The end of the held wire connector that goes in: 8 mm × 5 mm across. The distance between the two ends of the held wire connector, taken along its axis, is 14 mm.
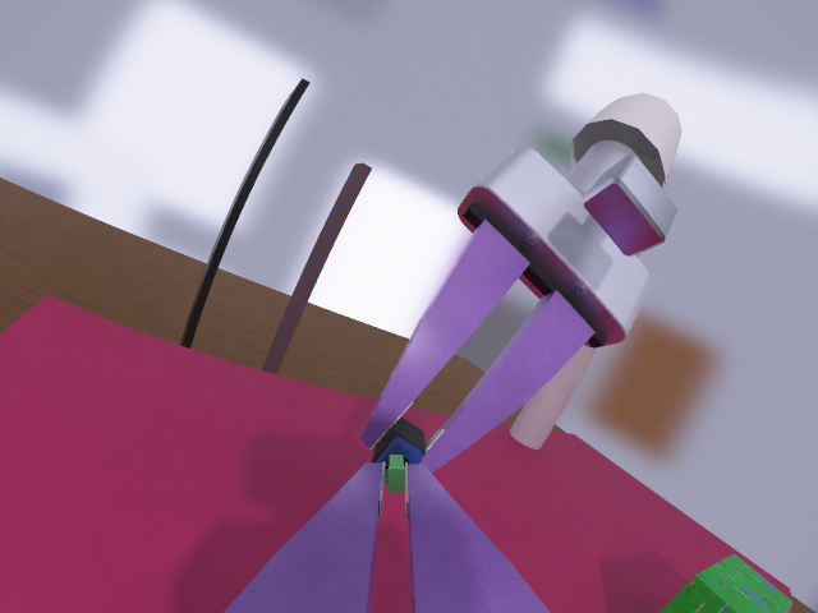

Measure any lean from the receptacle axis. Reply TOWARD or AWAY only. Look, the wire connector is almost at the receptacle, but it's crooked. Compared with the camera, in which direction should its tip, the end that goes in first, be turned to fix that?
TOWARD
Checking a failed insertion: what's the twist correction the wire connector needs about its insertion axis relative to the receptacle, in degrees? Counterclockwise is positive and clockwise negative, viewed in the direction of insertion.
-33°
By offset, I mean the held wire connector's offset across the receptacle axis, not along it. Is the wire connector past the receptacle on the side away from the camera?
No
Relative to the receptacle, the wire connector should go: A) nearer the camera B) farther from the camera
B
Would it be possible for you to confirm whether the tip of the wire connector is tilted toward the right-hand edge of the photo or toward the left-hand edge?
It is tilted toward the left-hand edge.
